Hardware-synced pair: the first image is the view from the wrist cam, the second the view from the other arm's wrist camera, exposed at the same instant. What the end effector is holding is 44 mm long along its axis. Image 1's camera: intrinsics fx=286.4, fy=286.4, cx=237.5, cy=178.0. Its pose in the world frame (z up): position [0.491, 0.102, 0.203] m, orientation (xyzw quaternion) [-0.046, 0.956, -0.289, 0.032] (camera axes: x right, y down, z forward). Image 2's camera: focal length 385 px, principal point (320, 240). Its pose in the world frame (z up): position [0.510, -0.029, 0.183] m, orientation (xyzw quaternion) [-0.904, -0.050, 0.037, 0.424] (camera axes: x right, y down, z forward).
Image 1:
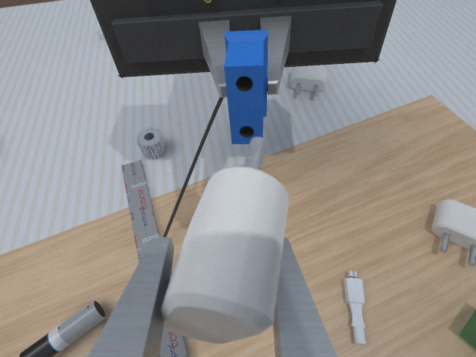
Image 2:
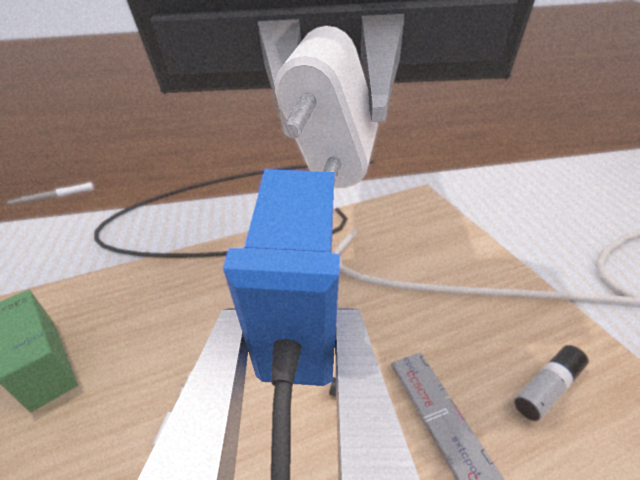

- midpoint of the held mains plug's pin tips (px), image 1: (246, 162)
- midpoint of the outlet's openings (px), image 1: (245, 109)
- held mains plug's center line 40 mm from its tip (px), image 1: (208, 308)
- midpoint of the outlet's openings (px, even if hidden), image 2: (302, 233)
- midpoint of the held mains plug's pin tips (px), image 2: (307, 166)
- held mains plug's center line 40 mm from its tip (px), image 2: (338, 96)
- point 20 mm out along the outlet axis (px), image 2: (311, 170)
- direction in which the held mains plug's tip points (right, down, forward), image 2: [-0.22, 0.68, -0.70]
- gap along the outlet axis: 24 mm
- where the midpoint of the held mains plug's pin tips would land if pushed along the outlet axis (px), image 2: (296, 238)
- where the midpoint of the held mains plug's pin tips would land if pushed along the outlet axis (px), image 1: (249, 113)
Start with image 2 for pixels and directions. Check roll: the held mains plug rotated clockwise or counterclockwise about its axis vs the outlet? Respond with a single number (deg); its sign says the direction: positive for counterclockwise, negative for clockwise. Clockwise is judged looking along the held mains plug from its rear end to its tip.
-23
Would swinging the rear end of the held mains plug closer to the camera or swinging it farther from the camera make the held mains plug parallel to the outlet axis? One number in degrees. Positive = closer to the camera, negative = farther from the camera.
2
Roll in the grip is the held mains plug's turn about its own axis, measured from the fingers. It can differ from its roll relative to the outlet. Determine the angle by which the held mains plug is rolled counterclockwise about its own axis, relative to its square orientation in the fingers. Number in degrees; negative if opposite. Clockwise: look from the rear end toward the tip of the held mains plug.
-19
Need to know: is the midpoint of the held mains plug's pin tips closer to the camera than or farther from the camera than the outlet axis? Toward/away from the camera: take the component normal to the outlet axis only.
farther
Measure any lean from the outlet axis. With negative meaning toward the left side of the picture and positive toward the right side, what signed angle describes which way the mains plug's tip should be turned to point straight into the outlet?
+9°
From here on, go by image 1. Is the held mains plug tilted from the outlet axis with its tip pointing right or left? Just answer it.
right
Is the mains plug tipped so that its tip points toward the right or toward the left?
Its tip points toward the right.
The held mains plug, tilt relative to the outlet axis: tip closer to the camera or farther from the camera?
closer
